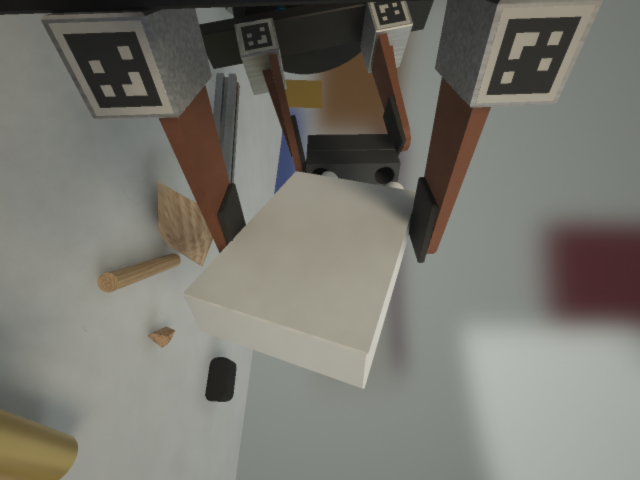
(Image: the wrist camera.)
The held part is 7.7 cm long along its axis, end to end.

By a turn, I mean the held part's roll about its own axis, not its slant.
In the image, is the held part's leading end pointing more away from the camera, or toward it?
away
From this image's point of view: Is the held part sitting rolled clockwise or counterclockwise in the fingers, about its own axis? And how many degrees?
0 degrees
